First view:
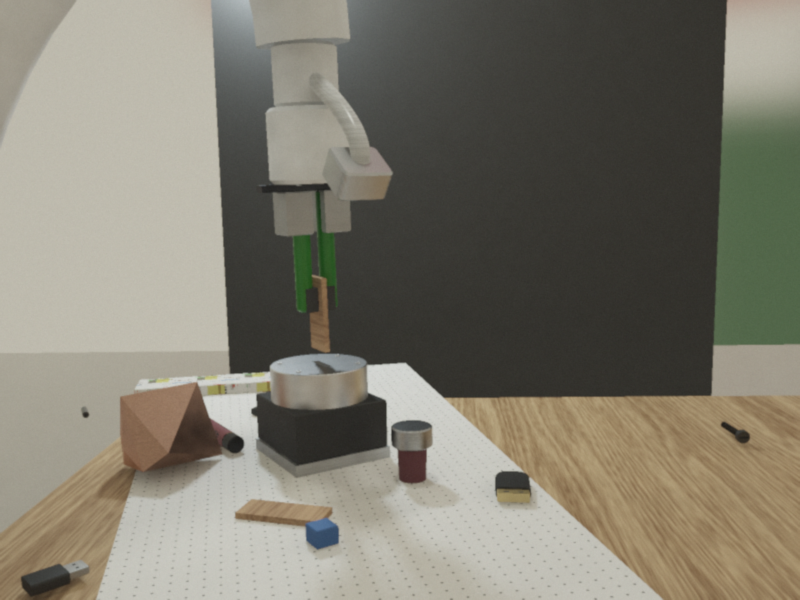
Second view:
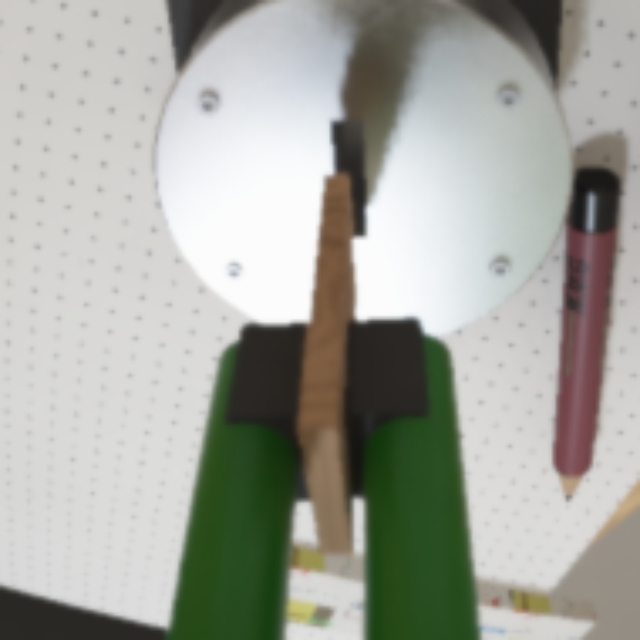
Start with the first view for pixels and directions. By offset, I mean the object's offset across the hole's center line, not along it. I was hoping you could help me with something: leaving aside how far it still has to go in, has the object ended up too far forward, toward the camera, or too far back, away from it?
back
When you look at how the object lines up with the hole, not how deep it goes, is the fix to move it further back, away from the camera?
No
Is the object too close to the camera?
No.
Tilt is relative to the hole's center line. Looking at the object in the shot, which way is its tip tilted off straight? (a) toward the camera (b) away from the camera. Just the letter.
b
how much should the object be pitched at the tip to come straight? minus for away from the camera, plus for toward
+2°
